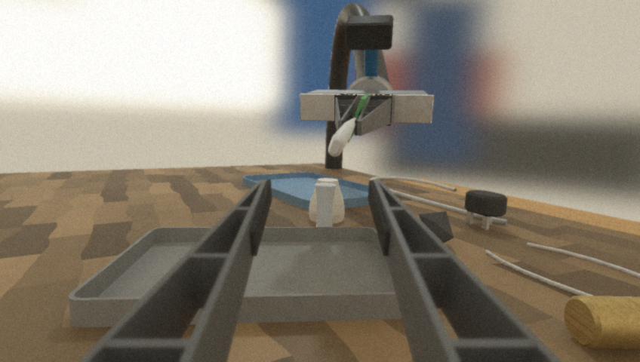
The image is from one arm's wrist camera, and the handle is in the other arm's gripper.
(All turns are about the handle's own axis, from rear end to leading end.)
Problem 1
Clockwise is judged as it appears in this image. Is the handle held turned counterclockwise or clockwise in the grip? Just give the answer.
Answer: Clockwise

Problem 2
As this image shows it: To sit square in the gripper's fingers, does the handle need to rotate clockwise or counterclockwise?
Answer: Counterclockwise

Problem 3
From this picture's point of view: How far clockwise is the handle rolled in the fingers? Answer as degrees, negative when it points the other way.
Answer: 19

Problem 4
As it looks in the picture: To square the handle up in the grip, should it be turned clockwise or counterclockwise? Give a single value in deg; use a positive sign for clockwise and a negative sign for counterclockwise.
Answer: -19
